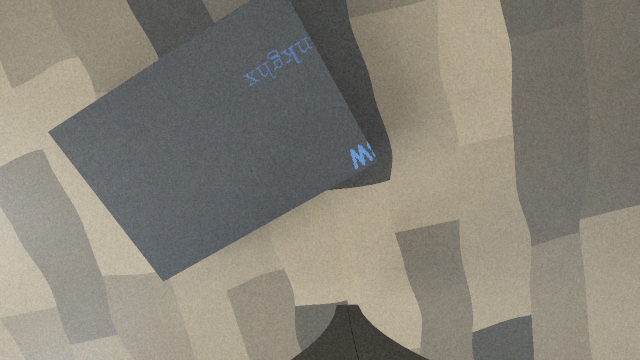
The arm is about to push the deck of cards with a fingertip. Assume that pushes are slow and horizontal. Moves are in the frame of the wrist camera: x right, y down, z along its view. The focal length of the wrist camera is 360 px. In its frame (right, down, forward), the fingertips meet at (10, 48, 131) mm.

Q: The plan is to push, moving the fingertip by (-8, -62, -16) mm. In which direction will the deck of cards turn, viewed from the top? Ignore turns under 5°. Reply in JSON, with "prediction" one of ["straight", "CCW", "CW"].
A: {"prediction": "CCW"}

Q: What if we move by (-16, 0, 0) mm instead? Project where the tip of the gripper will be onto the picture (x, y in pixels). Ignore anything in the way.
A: (303, 311)

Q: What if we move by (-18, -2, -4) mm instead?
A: (297, 311)
